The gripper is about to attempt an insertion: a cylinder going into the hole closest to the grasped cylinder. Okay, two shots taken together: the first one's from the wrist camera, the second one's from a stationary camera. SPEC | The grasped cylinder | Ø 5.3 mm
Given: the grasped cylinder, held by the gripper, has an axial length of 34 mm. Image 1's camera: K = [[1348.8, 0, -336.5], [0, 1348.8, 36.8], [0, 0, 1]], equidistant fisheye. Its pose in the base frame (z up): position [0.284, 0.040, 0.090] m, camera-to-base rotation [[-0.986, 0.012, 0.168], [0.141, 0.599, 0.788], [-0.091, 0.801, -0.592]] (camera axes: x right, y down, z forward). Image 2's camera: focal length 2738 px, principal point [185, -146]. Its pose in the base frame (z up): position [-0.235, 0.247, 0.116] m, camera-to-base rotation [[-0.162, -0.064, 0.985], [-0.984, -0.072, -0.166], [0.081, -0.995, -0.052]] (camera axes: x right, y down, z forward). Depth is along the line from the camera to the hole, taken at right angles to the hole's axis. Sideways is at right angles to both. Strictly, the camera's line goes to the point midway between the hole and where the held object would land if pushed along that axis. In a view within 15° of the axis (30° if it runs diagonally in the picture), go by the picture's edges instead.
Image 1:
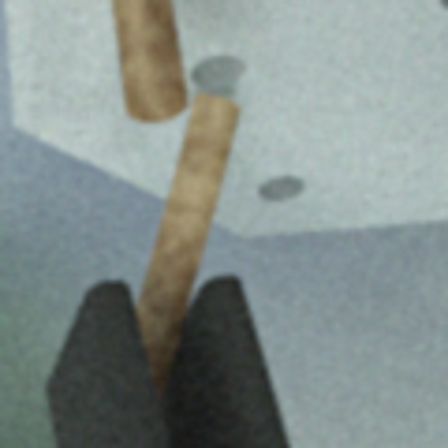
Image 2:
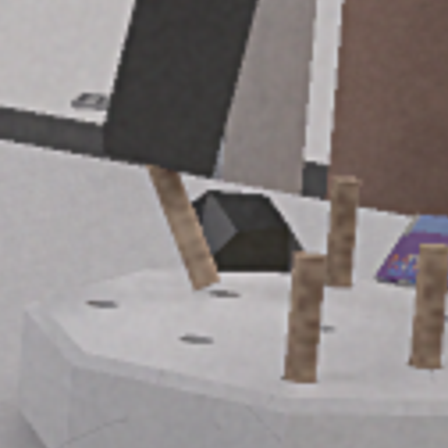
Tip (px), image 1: [217, 102]
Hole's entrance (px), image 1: [217, 72]
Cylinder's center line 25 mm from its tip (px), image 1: [153, 336]
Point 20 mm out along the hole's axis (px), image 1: [245, 245]
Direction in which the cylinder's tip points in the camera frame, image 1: [0.32, -0.94, 0.15]
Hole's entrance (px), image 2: [224, 294]
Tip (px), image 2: [207, 286]
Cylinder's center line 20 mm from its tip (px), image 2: [167, 182]
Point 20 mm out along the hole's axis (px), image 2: [233, 184]
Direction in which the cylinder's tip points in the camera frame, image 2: [0.37, 0.91, -0.18]
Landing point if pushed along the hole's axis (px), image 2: [207, 294]
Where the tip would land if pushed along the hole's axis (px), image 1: [215, 90]
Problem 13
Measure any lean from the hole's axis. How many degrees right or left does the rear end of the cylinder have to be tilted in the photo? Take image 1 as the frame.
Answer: 23.6° right.
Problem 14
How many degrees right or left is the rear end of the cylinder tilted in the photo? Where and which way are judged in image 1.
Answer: 23.6° left.
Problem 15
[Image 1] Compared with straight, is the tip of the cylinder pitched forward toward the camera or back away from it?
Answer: The tip is pitched forward toward the camera.
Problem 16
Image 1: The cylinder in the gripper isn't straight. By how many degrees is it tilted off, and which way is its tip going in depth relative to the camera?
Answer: 18.6°, tip toward the camera
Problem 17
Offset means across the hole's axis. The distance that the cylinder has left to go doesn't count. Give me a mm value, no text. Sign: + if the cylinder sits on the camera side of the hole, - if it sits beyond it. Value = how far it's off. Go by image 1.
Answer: -3.3
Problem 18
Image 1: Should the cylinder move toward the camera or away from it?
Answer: toward
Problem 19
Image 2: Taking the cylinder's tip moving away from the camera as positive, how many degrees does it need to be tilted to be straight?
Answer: 14.1°
